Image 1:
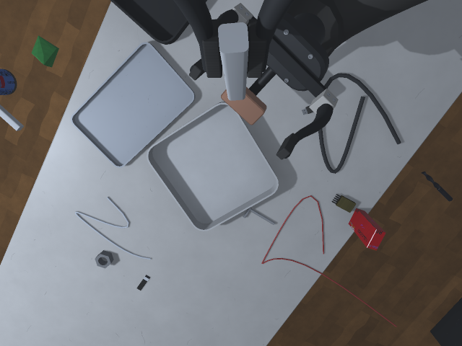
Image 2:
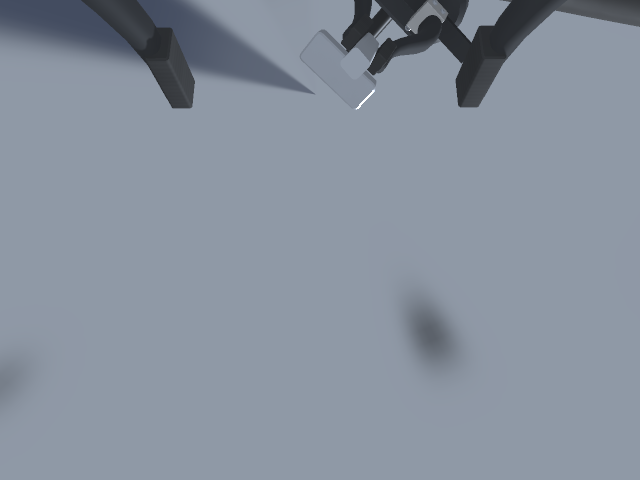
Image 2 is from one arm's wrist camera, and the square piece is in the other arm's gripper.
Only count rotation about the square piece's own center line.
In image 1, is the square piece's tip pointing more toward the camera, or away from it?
Away

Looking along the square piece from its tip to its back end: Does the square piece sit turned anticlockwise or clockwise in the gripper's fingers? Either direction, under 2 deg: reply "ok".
Clockwise
